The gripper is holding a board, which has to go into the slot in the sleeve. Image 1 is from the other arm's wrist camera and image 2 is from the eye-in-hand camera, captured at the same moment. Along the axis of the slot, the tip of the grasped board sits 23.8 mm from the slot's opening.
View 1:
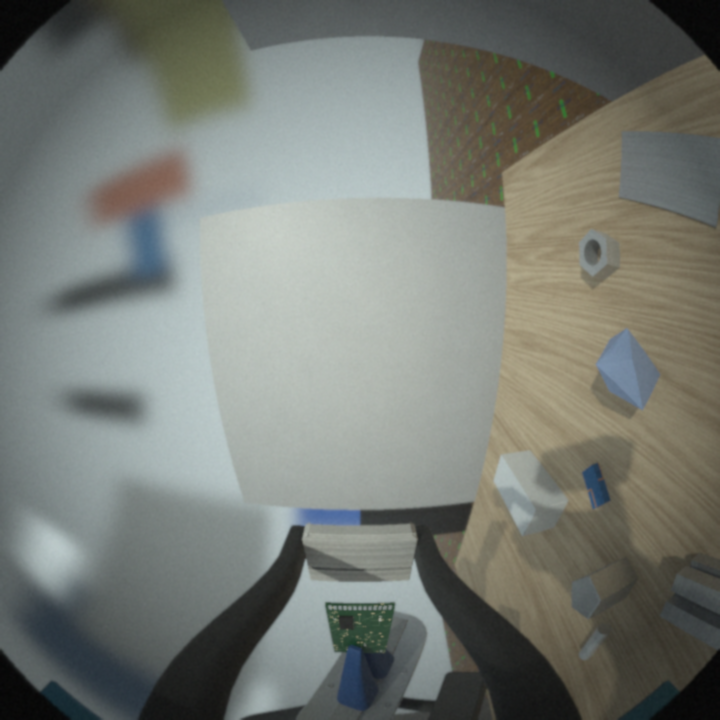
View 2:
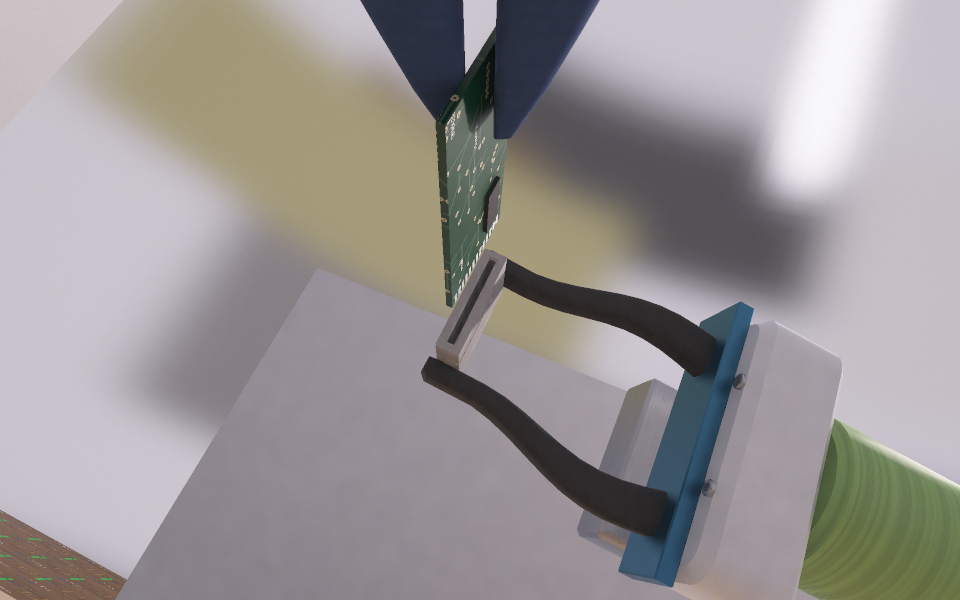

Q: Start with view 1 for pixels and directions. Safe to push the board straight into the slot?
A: Yes. It's lined up and straight, so slide it straight in.
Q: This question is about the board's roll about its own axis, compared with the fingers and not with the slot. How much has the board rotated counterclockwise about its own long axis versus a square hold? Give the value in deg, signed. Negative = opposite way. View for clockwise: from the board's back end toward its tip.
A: -25
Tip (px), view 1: (360, 604)
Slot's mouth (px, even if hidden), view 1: (359, 574)
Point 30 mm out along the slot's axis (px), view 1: (359, 610)
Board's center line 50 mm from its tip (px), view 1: (359, 643)
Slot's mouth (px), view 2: (472, 299)
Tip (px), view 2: (473, 260)
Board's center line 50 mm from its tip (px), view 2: (478, 125)
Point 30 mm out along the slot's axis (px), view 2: (474, 248)
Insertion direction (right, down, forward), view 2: [-0.03, 0.41, 0.91]
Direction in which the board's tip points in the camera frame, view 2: [-0.03, 0.41, 0.91]
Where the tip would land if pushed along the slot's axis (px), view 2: (472, 300)
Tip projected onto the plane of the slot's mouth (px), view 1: (360, 574)
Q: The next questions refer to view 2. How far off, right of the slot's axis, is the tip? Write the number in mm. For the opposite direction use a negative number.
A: 0
